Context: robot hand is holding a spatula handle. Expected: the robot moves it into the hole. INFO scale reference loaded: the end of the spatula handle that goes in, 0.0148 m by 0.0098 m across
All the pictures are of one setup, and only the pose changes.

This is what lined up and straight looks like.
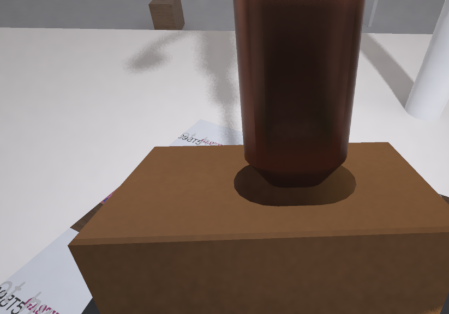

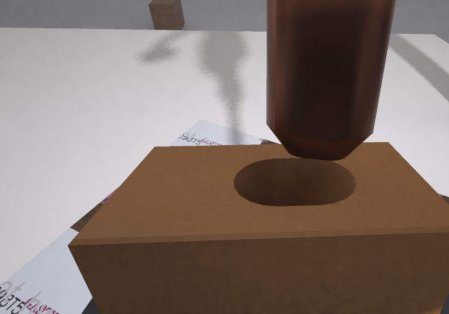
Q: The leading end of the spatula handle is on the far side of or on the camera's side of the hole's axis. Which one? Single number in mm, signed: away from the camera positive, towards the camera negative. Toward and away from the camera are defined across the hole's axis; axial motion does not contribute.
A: 1
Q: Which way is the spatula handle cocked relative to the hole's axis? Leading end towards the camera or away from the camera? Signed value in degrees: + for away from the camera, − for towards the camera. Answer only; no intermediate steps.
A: -2.7
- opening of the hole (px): (294, 178)
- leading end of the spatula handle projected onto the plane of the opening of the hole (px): (315, 177)
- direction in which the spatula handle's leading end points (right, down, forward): [-0.03, 0.91, 0.41]
